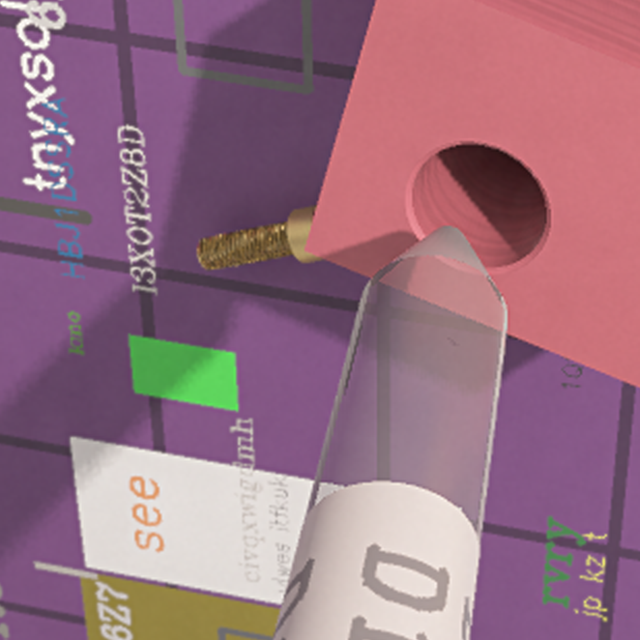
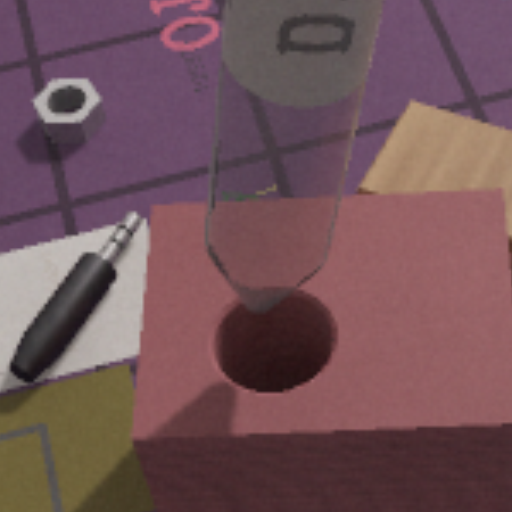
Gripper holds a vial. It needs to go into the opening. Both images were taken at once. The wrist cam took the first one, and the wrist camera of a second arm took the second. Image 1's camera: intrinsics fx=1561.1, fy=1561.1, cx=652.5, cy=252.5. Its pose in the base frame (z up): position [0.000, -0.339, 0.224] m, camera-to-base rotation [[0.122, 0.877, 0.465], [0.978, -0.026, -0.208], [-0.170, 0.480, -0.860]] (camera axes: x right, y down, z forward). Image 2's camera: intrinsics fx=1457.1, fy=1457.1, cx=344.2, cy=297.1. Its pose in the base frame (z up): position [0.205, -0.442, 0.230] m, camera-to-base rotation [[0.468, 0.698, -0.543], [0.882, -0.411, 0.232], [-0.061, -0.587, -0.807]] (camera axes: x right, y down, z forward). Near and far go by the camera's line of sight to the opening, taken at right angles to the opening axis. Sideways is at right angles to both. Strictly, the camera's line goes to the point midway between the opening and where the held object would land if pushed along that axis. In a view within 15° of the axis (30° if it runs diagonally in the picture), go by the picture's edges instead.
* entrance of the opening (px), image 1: x=477, y=209
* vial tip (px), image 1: x=448, y=239
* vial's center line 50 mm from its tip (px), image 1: x=393, y=530
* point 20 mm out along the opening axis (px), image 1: x=432, y=287
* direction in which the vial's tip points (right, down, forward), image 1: [0.00, -0.58, 0.82]
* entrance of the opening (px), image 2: x=273, y=338
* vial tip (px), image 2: x=257, y=300
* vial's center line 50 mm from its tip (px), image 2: x=294, y=63
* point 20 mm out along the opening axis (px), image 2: x=258, y=257
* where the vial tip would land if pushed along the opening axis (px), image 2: x=264, y=338
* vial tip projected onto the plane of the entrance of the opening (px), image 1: x=469, y=204
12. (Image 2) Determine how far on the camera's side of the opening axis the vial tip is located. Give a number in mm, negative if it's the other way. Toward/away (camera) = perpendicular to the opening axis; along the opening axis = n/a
-0.4
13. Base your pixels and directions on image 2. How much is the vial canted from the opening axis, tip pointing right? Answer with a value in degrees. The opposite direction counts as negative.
-11
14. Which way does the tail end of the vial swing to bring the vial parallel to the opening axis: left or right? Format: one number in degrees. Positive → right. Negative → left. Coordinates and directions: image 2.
-11
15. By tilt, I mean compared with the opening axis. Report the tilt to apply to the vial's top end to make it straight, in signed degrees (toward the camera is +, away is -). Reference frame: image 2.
-4°
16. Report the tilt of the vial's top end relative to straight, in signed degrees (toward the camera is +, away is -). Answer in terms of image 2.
+4°
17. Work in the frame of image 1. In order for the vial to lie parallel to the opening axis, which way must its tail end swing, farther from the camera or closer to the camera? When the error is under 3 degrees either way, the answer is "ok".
ok
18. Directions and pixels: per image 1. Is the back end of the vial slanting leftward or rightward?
It slants rightward.
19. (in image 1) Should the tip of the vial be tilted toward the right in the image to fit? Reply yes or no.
yes
